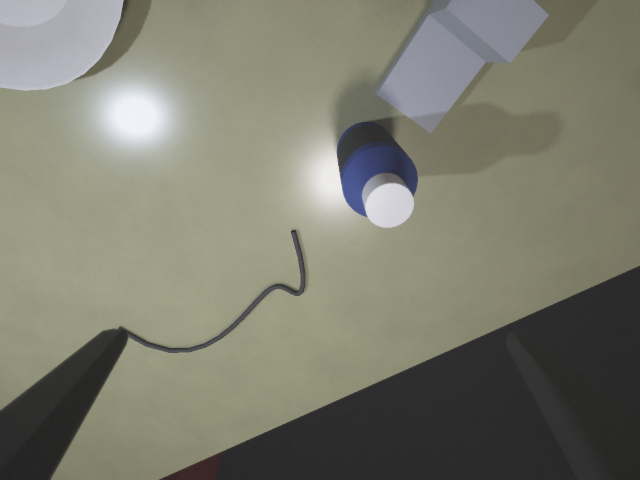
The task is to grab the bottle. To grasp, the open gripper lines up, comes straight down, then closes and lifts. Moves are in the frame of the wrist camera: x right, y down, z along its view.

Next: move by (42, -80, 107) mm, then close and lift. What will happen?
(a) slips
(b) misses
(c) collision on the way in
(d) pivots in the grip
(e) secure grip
b
